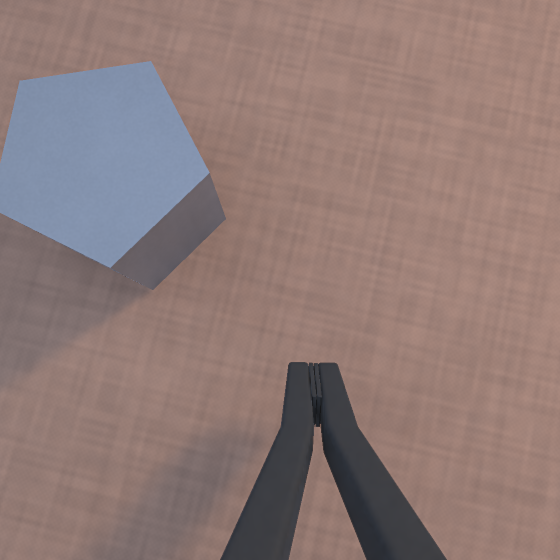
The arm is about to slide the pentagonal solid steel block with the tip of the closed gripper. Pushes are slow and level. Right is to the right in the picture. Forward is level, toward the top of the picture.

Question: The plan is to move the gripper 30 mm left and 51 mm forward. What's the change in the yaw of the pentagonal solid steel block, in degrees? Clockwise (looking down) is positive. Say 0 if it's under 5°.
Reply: -20

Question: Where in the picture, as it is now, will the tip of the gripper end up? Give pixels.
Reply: (202, 189)

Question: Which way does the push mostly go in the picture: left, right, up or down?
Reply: up

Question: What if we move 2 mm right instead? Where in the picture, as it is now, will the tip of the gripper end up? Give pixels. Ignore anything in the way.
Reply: (319, 377)

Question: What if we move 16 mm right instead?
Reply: (373, 377)

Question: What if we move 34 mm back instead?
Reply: (313, 515)

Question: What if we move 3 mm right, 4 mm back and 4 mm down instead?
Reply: (323, 392)

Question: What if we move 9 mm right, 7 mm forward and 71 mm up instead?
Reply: (426, 347)

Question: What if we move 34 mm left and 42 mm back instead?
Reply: (175, 548)
